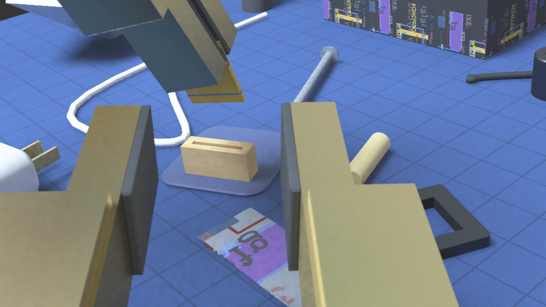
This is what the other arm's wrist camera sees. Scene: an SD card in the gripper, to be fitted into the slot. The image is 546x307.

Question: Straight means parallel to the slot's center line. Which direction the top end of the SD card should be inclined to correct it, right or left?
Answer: It should be inclined to the right.

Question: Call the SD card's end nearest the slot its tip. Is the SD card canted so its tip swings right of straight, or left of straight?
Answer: Right
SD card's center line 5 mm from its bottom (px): (214, 92)
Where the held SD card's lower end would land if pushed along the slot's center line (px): (225, 147)

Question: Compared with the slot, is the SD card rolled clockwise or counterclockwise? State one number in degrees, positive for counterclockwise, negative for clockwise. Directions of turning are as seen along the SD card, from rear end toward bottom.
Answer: 5

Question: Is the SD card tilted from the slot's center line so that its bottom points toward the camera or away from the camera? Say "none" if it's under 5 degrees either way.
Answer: Away
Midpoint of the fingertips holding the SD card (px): (203, 62)
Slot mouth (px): (217, 145)
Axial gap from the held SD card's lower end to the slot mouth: 22.1 mm
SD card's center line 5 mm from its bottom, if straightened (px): (217, 90)
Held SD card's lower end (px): (218, 101)
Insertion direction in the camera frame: [0.10, 0.86, 0.50]

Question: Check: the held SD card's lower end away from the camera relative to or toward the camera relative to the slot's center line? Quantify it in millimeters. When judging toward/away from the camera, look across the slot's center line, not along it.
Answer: Toward, 3.2 mm
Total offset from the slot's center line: 4.8 mm
